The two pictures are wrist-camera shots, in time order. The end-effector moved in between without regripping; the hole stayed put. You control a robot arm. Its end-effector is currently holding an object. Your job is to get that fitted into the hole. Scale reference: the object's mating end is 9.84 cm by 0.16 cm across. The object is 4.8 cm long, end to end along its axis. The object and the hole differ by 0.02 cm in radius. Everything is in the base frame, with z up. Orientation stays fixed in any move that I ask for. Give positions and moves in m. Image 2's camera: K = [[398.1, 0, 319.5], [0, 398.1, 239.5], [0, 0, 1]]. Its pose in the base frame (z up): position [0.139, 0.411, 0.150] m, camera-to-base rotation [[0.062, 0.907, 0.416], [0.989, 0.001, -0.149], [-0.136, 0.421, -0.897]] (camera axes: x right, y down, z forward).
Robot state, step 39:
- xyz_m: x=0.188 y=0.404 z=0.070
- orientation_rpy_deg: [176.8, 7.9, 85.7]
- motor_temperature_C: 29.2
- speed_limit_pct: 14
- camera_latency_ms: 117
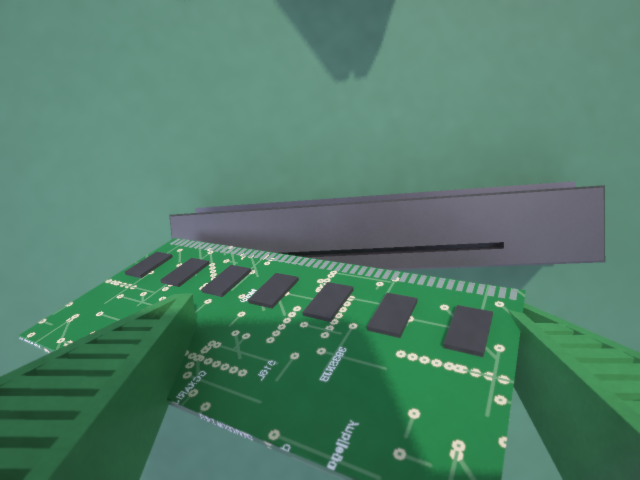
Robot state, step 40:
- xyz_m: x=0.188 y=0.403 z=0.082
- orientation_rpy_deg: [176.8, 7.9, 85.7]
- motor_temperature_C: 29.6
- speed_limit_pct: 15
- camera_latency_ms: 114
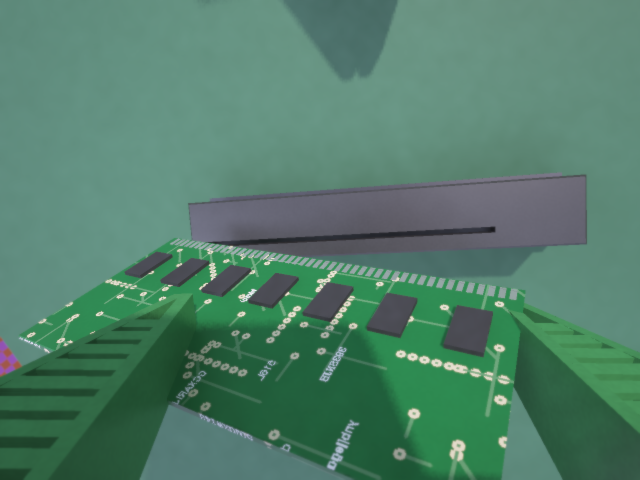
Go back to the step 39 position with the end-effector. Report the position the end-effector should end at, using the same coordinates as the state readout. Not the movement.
x=0.188 y=0.404 z=0.070
